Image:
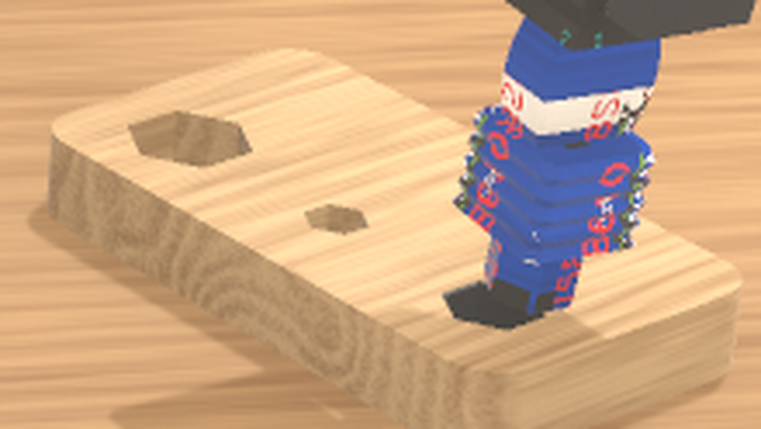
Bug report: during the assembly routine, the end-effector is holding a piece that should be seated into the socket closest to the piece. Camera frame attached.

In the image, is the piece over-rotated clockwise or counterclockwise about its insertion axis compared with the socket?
clockwise
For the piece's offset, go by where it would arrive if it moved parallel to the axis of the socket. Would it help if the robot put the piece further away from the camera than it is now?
Yes
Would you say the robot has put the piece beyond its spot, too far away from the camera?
No
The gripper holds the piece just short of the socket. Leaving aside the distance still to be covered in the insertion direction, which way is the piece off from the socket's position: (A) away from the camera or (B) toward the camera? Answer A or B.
B
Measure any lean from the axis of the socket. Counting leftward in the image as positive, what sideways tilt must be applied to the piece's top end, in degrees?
6.6°
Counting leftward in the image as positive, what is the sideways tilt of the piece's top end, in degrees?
-6.6°
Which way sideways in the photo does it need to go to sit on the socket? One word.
left
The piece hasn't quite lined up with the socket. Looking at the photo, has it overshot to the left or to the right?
It has overshot to the right.
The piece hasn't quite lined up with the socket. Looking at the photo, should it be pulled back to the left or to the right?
It should be pulled back to the left.
